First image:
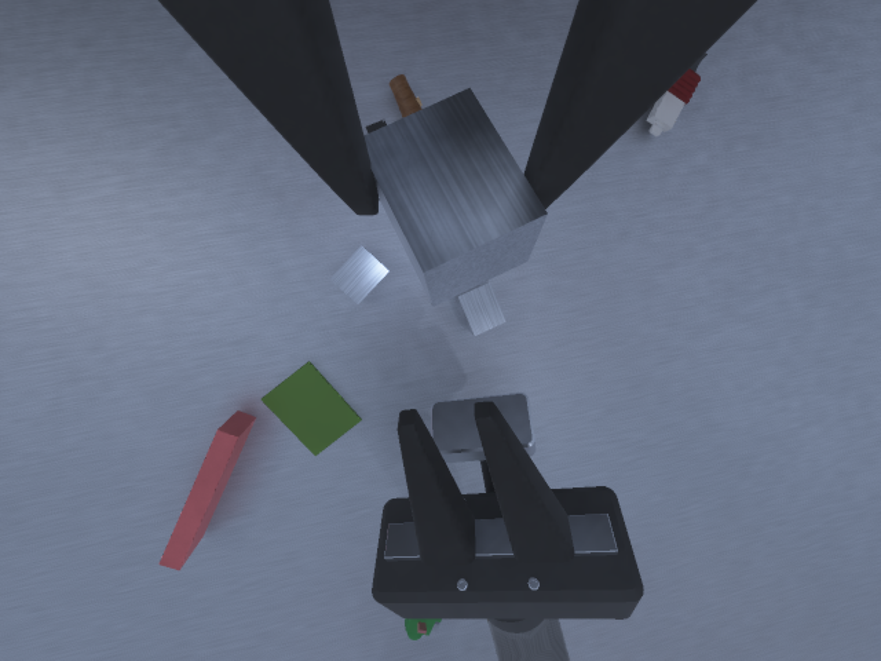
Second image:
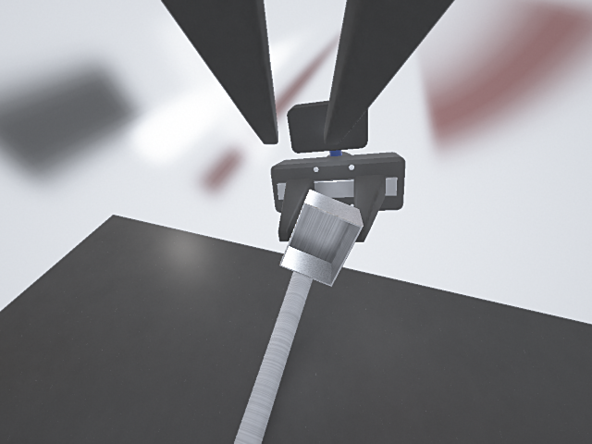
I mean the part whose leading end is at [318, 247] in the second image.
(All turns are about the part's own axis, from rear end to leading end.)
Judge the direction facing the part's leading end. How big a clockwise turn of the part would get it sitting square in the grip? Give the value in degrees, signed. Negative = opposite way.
-26
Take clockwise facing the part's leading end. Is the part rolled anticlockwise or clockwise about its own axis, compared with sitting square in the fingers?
Clockwise
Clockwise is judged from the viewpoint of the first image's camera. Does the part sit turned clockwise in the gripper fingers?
No
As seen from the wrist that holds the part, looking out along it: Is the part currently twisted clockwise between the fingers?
No
